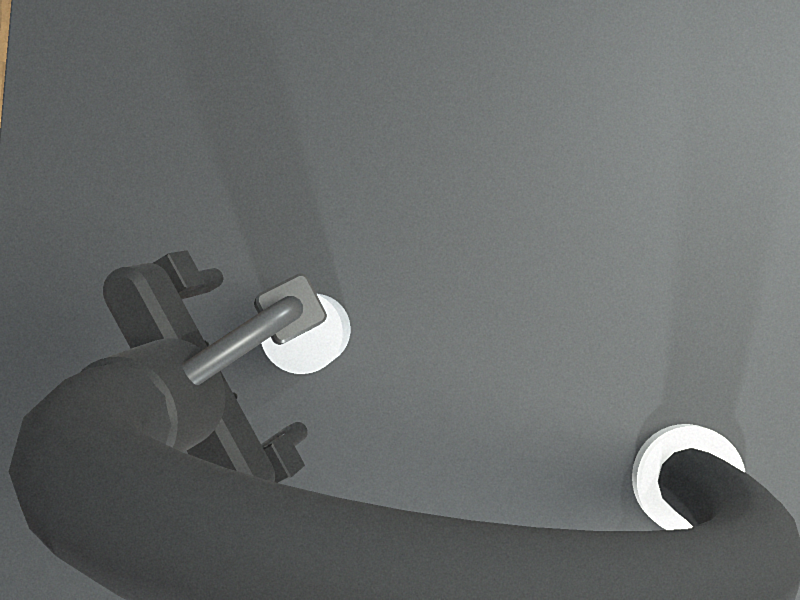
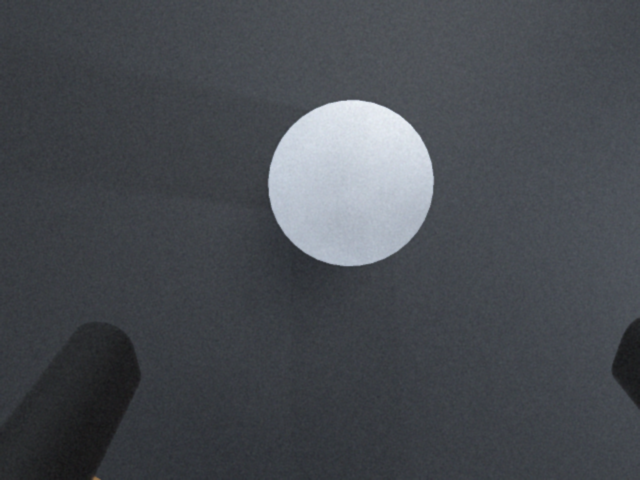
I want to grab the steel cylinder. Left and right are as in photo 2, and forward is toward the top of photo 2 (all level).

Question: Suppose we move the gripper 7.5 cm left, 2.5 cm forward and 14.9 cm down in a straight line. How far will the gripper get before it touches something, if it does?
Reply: About 8.2 cm
